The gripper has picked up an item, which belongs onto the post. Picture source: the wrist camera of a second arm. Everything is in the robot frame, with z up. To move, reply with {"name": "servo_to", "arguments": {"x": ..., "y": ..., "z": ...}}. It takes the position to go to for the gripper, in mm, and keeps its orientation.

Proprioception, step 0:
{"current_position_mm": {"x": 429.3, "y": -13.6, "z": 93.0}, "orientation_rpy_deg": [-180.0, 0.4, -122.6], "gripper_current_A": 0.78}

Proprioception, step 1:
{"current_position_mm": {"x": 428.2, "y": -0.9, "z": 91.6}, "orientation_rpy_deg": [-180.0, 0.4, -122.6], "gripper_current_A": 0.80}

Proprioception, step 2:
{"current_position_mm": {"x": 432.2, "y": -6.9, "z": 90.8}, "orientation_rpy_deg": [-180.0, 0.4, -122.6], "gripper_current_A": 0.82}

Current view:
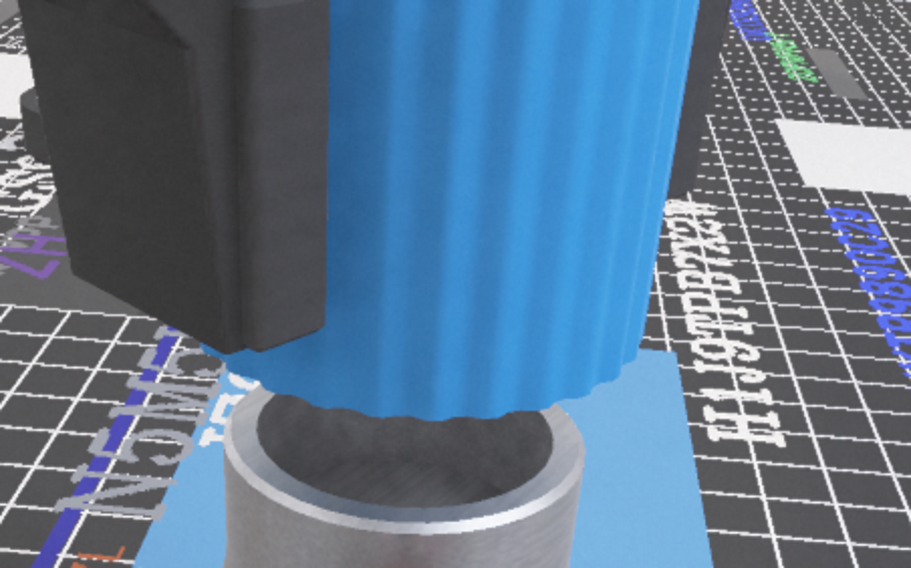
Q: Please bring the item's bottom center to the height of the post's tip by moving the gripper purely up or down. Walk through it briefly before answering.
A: Now at {"x": 432.2, "y": -6.9, "z": 90.8}
Move by {"x": 0.0, "y": 0.0, "z": -11.5}
x: 432.2 + 0.0 = 432.2
y: -6.9 + 0.0 = -6.9
z: 90.8 - 11.5 = 79.3
Answer: {"name": "servo_to", "arguments": {"x": 432.2, "y": -6.9, "z": 79.3}}
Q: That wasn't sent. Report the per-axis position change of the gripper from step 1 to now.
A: {"x": 4.0, "y": -6.0, "z": -0.8}
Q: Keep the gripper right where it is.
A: {"name": "servo_to", "arguments": {"x": 432.2, "y": -6.9, "z": 90.8}}
